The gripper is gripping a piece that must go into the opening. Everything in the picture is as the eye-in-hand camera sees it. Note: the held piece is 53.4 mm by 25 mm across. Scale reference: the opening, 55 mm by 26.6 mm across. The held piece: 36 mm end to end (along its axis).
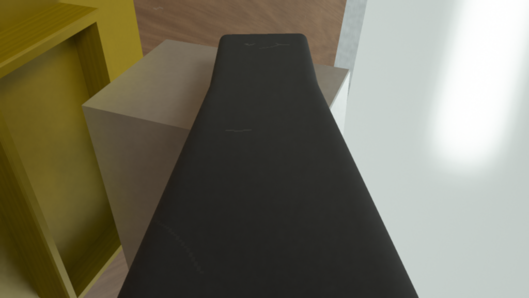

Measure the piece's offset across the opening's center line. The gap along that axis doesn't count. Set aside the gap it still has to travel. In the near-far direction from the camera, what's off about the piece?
It's too far from the camera.
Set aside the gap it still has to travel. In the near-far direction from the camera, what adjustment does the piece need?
Move it nearer the camera.
